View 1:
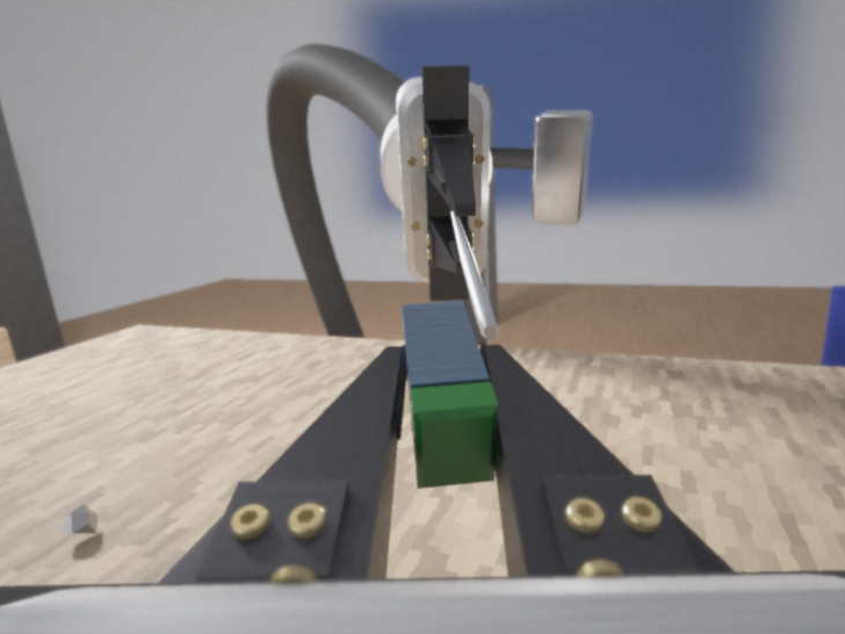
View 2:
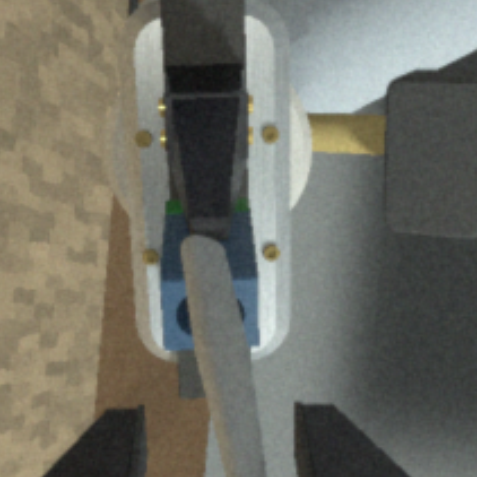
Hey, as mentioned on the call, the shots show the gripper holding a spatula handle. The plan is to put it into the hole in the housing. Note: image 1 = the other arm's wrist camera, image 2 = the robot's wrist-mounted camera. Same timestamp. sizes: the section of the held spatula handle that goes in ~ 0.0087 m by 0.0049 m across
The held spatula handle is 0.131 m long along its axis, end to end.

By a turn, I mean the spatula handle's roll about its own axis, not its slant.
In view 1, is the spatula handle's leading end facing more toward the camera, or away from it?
Toward
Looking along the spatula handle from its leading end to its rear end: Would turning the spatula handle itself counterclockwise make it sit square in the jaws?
No
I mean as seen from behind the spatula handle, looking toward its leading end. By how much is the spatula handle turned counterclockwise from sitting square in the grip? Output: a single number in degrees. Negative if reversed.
-19
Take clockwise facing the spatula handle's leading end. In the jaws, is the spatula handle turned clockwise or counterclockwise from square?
Counterclockwise
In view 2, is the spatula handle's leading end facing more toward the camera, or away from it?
Away
